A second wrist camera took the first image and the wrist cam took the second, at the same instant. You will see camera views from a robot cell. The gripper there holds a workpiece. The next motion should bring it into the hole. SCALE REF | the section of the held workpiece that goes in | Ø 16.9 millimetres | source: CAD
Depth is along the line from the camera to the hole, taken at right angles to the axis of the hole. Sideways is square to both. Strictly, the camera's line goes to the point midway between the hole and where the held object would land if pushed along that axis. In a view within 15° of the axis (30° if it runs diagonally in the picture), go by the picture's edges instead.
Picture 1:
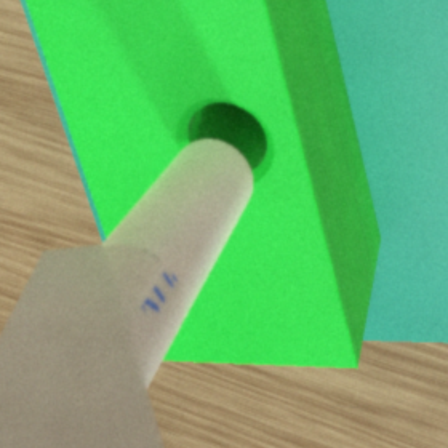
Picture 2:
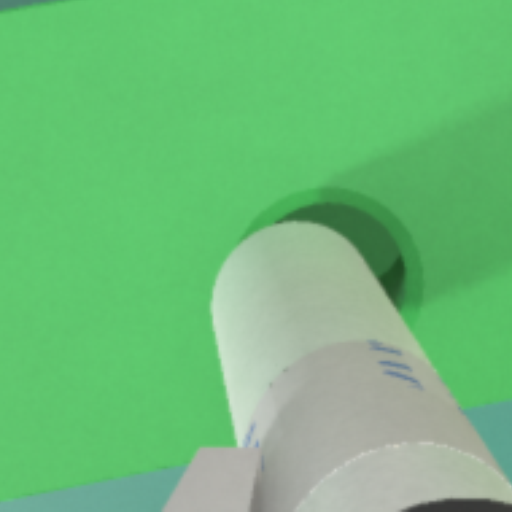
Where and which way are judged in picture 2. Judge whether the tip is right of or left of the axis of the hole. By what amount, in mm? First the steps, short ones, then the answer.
Tip at [292, 299], hole at [326, 285]
Gap along the axis ≈ 8.3 mm
Pushed straight in, it lands at [298, 284]
Its miss has a component of 28.1 px left
Scale that way ≈ 9.08 px/mm
Offset = 28.1 / 9.08 = 3.1 mm
So: Left, 3.1 mm

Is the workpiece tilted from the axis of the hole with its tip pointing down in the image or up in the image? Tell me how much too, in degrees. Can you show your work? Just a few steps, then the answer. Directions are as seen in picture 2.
Tip at [292, 299]
50 mm back along its center line: [356, 456]
If it were straight, that would be at [240, 436]
The difference has a component of 24.9 px down in the image
At about 13.47 px/mm, that's 24.9 / 13.47 = 1.8 mm
Its tail end leans asin(1.8 / 50) = 2° that way, so its tip points up in the image
So: Up, 2°

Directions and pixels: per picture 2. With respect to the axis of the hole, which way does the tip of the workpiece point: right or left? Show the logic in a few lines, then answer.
Tip at [292, 299]
50 mm back along its center line: [356, 456]
If it were straight, that would be at [240, 436]
The difference has a component of 115.2 px right
At about 13.31 px/mm, that's 115.2 / 13.31 = 8.7 mm
Its tail end leans asin(8.7 / 50) = 10° that way, so its tip points left
So: Left
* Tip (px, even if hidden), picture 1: [213, 176]
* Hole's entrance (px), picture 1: [224, 143]
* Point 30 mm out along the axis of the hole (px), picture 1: [179, 225]
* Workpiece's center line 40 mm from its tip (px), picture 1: [150, 269]
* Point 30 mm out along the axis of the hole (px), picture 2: [307, 349]
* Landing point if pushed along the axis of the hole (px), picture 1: [224, 156]

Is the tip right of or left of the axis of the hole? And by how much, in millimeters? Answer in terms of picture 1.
Right, 1.3 mm

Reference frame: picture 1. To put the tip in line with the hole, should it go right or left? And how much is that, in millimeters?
Left, 1.3 mm
